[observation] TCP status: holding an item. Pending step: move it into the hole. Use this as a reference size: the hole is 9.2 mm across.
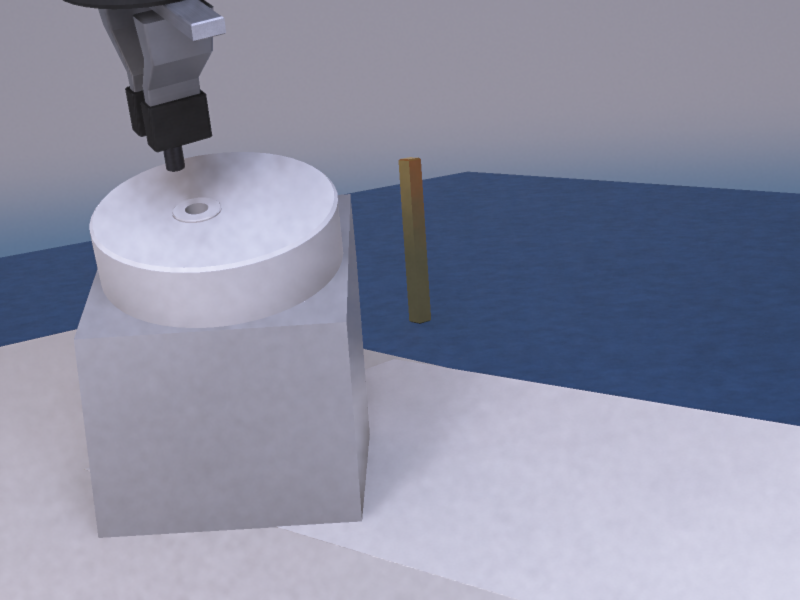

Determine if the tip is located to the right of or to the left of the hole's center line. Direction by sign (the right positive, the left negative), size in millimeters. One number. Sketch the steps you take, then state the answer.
Tip at (175, 167), hole at (196, 208)
Gap along the axis ≈ 15.8 mm
Pushed straight in, it lands at (181, 203)
Its miss has a component of 13.6 px to the left
Scale that way ≈ 2.6 px/mm
Offset = 13.6 / 2.6 = 5.2 mm
Answer: -5.2
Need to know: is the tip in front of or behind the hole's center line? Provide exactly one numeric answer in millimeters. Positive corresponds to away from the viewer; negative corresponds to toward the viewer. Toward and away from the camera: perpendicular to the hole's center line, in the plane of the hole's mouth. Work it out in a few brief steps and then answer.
Tip at (175, 167), hole at (196, 208)
Gap along the axis ≈ 15.8 mm
Pushed straight in, it lands at (181, 203)
Its miss has a component of 7.2 px away from the viewer
Scale that way ≈ 1.18 px/mm
Offset = 7.2 / 1.18 = 6.1 mm
Answer: 6.1
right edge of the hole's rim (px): (208, 206)
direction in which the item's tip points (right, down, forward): [0.05, 0.83, 0.56]
